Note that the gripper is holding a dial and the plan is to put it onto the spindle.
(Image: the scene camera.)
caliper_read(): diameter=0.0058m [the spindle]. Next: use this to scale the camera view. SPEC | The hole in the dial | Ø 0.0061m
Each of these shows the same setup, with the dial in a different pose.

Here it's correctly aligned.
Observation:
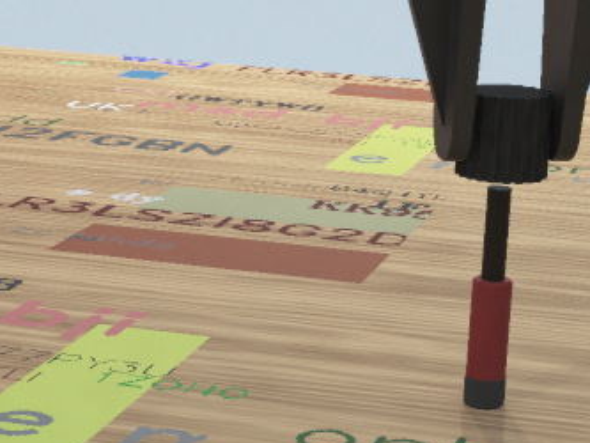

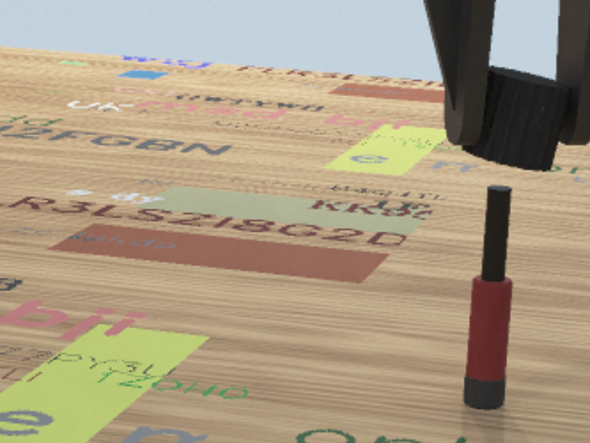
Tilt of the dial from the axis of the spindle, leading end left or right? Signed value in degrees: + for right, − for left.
-10
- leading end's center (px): [506, 159]
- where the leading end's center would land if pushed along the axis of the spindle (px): [504, 186]

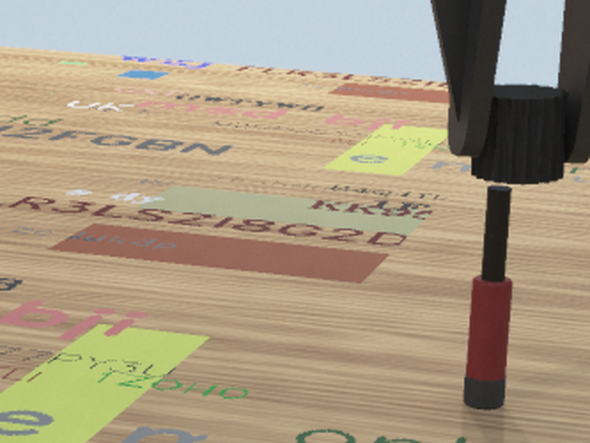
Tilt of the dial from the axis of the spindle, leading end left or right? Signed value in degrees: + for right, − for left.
2
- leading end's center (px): [517, 174]
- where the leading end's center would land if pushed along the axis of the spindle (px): [516, 187]

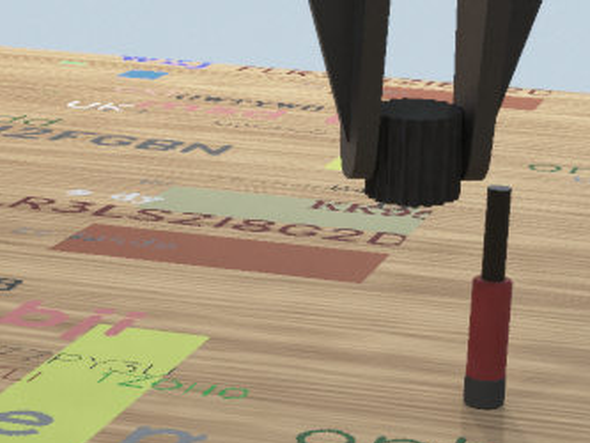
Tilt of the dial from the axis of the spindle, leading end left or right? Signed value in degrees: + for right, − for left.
1
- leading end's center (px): [412, 193]
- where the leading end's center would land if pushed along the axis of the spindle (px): [411, 197]

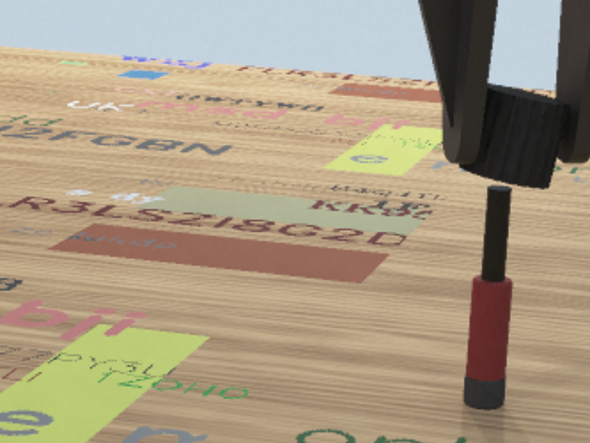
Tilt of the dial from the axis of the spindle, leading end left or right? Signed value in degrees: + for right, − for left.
-10
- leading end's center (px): [503, 176]
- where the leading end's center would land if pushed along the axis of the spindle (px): [502, 189]

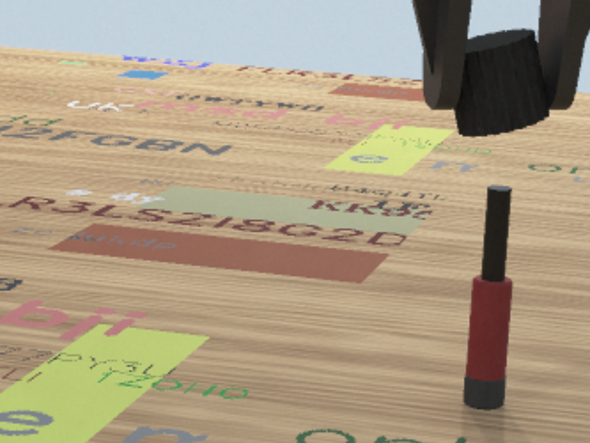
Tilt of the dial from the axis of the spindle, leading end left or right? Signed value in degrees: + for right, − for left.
15
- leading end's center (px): [503, 123]
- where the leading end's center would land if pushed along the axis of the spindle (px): [499, 184]

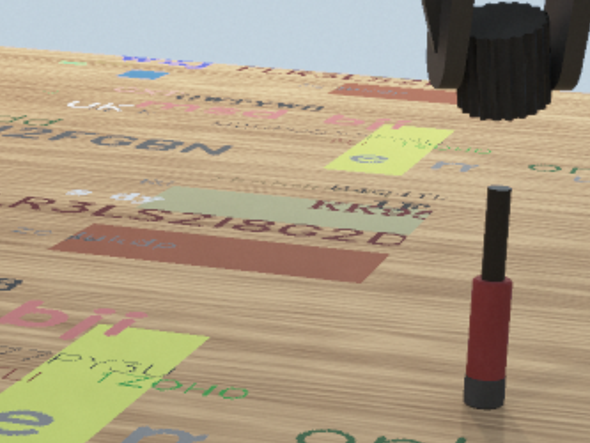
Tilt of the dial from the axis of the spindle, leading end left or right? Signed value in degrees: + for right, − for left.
7
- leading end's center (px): [504, 100]
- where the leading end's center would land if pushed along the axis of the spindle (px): [497, 190]
